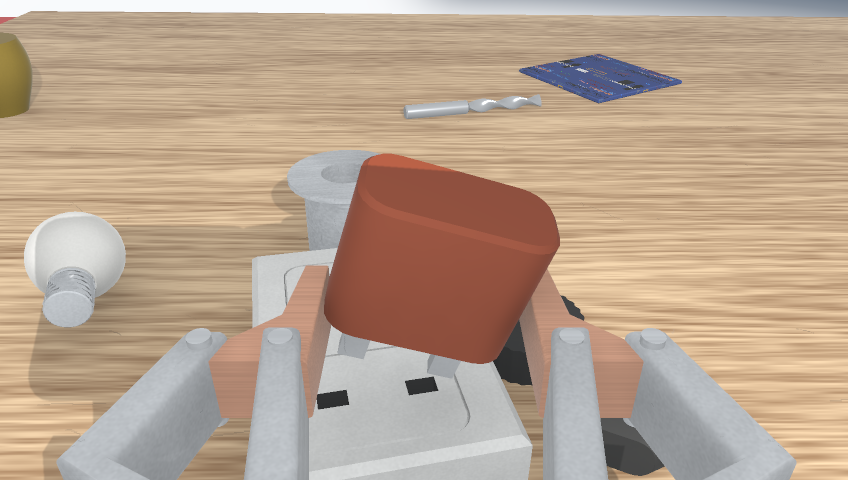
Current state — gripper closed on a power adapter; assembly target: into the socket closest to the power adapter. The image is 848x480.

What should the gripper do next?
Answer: Tilt the power adapter's tail end 15.9° to the left and 8.0° away from the viewer, pivoting on its tip. Turn it 13.0° anticlockwise, as seen from its tail end. Move the power adapter 0.0045 m to the left and 0.0016 m toward the viewer. Then push it straight in.
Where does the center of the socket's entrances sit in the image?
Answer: (377, 392)
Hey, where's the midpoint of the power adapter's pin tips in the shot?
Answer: (395, 361)
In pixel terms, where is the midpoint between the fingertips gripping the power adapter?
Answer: (425, 291)
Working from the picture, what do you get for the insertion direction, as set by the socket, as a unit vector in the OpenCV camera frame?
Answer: [-0.01, 0.86, 0.52]
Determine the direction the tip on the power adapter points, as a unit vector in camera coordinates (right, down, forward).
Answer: [-0.29, 0.75, 0.59]
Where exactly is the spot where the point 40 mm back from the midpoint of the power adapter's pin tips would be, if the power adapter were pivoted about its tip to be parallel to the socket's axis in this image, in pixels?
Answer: (393, 215)
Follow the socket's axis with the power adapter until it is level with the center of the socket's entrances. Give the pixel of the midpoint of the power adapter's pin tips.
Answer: (395, 387)
